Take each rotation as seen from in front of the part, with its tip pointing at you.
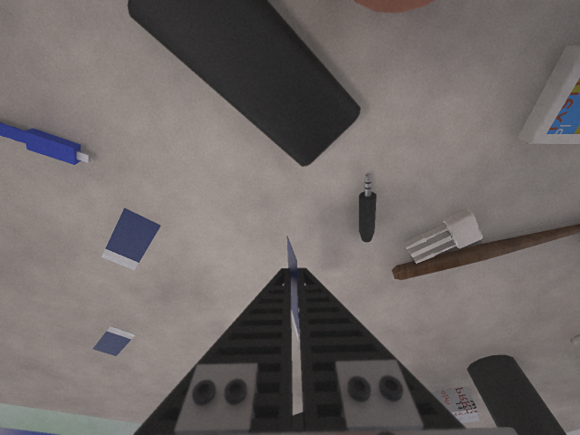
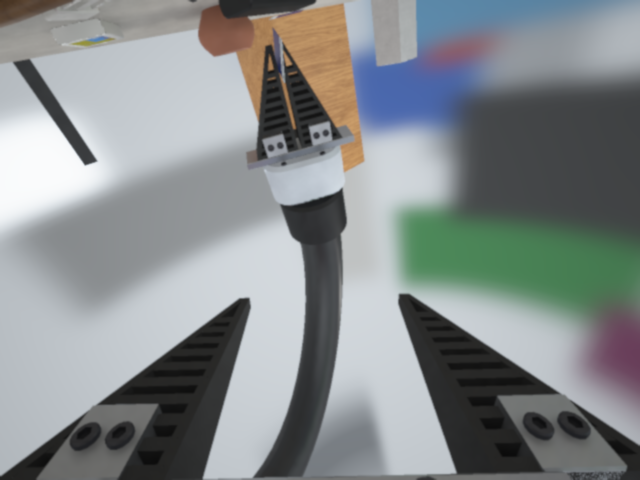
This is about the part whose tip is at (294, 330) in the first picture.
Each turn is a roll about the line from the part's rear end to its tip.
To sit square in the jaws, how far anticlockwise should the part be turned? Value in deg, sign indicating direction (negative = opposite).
11
